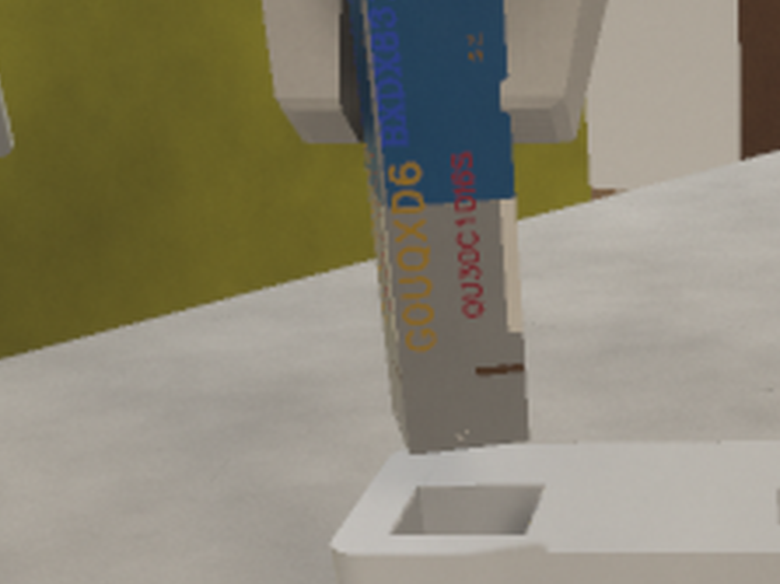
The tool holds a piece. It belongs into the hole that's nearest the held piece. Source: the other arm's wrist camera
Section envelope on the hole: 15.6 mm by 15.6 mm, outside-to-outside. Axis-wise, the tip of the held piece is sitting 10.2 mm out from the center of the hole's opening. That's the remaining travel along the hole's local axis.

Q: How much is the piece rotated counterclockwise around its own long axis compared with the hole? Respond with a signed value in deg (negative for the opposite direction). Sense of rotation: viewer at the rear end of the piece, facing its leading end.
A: +20

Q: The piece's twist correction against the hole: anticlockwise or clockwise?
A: The twist correction is clockwise.

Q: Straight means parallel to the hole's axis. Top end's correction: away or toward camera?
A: away

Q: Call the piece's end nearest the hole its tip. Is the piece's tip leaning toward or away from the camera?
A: It's leaning away from the camera.

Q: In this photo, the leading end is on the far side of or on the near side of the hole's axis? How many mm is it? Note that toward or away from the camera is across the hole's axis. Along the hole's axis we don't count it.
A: Far side, 0.1 mm

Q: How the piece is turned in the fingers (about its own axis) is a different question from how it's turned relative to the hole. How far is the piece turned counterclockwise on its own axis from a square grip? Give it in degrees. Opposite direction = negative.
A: +20

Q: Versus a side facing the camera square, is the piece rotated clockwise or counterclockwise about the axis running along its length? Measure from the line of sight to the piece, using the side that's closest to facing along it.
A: Counterclockwise

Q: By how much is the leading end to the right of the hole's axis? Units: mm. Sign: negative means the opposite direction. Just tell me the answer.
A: -0.2
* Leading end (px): (459, 427)
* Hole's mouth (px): (469, 509)
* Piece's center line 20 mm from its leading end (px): (445, 257)
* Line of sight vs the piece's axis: 68°
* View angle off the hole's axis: 69°
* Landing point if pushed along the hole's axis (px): (467, 508)
